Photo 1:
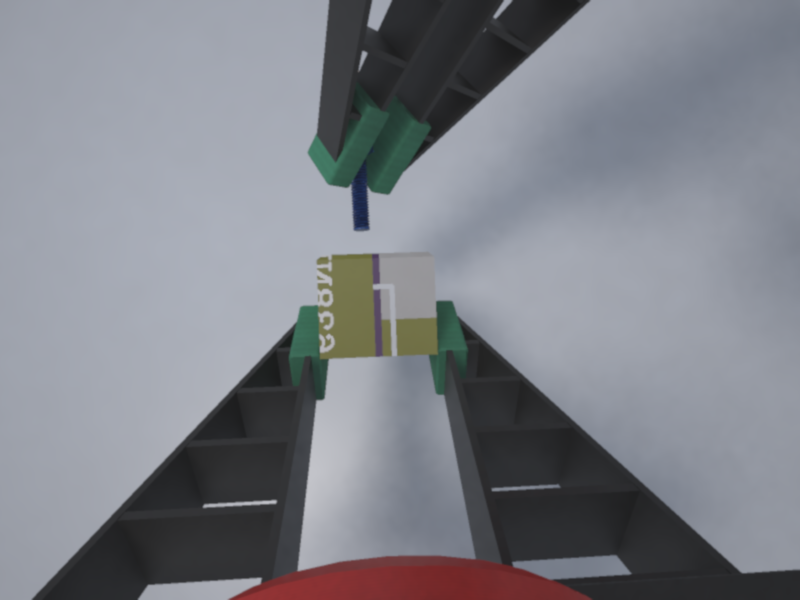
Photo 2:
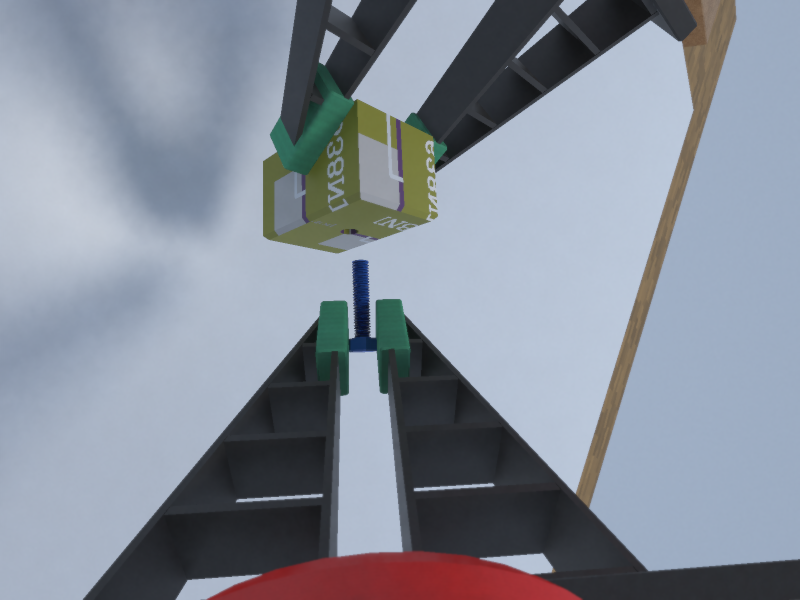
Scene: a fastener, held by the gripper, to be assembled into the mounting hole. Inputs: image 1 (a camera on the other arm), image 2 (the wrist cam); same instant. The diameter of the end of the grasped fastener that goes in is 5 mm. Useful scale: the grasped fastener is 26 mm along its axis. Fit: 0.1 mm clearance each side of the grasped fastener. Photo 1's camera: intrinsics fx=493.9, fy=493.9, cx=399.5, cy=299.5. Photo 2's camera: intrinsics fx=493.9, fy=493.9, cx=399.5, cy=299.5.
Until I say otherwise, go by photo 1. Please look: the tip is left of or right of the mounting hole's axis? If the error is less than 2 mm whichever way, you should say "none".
left

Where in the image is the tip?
[361, 230]

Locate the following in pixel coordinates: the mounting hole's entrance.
[372, 260]

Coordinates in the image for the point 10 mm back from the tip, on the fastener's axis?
[359, 195]

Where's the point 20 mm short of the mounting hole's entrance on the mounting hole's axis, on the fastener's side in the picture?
[369, 191]

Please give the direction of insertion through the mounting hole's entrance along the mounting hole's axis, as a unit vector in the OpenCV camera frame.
[0.04, 1.00, 0.00]

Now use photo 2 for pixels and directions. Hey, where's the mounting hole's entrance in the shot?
[349, 231]

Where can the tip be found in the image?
[360, 261]

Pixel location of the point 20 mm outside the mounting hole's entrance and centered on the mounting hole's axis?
[351, 299]

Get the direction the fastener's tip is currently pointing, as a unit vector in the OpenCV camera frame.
[-0.04, -0.99, 0.15]

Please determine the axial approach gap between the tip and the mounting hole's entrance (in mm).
9

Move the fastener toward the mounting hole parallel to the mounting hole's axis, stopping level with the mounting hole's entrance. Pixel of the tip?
[359, 232]

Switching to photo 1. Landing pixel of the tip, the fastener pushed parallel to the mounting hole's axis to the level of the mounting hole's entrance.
[362, 260]
